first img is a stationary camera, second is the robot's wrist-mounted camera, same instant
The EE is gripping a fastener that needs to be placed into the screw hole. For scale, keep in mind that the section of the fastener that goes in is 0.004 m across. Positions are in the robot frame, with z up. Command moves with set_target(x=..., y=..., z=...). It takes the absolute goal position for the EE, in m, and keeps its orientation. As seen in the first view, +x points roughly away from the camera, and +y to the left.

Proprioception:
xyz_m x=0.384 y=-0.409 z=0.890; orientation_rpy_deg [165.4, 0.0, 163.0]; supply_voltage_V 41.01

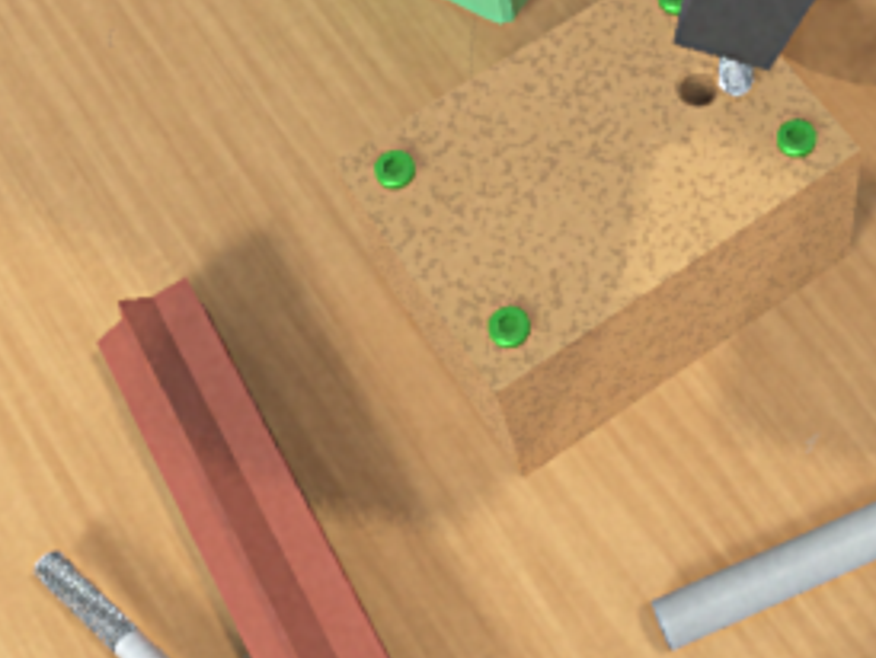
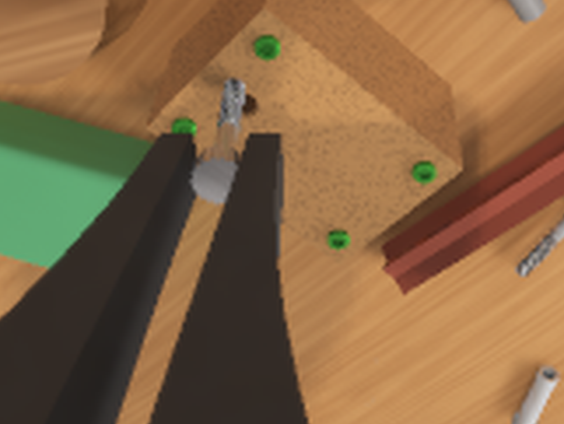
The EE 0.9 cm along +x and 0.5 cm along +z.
set_target(x=0.393, y=-0.409, z=0.895)
